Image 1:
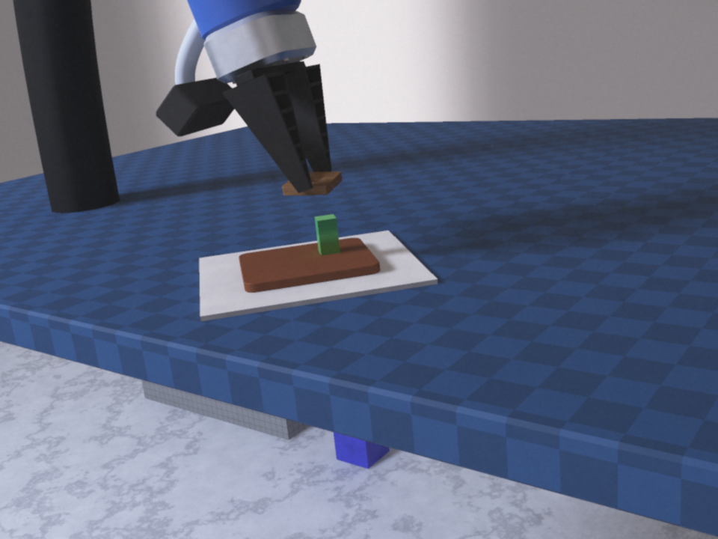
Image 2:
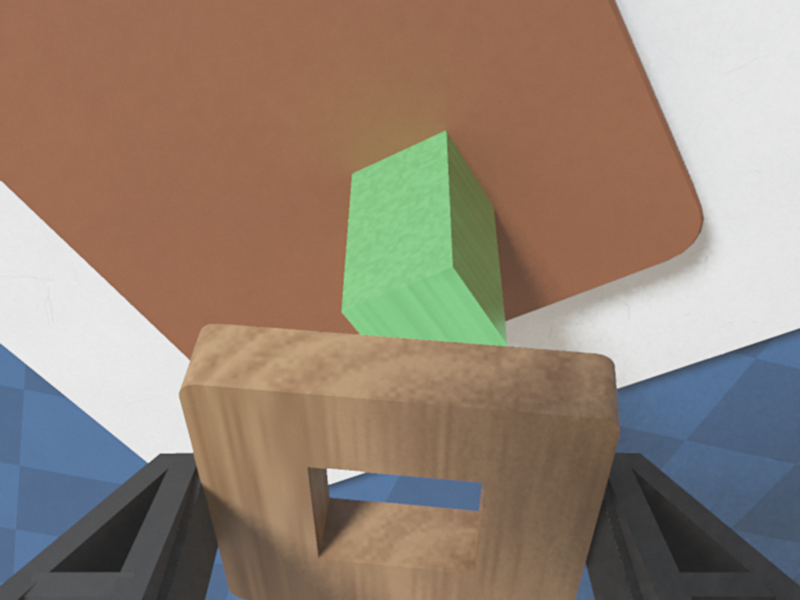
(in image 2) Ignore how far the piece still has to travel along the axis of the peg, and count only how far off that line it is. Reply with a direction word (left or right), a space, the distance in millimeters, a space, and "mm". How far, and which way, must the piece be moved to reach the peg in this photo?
right 2.2 mm

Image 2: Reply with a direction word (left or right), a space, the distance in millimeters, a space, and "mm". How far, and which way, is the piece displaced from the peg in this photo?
left 2.2 mm

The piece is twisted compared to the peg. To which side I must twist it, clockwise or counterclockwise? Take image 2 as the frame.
Counterclockwise

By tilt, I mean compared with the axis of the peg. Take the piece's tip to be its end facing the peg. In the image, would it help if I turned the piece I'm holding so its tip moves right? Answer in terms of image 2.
No

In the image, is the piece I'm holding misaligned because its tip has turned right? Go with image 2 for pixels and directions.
Yes

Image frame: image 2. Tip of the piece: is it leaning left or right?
Right.

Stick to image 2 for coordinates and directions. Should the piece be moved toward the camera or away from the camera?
away from the camera

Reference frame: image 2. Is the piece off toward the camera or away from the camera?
toward the camera
